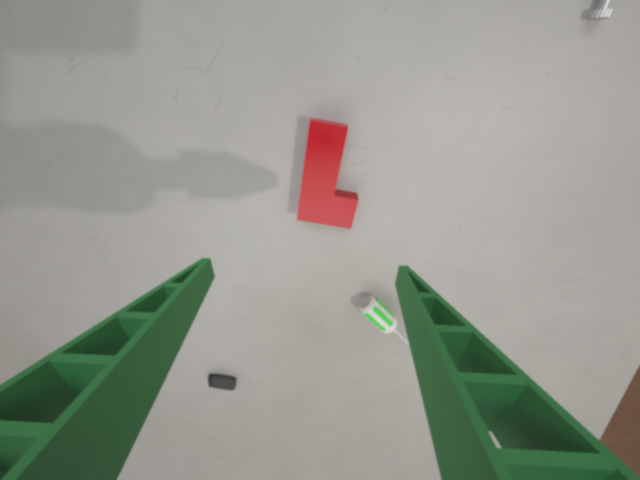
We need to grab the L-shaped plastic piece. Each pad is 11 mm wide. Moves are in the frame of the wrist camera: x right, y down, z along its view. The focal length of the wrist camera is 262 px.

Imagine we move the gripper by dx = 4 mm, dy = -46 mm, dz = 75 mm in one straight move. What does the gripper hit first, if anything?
Nothing

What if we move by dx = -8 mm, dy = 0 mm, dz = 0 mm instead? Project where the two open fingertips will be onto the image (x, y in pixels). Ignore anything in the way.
(195, 267) and (379, 274)

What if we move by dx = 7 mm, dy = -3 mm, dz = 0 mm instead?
(228, 260) and (412, 267)
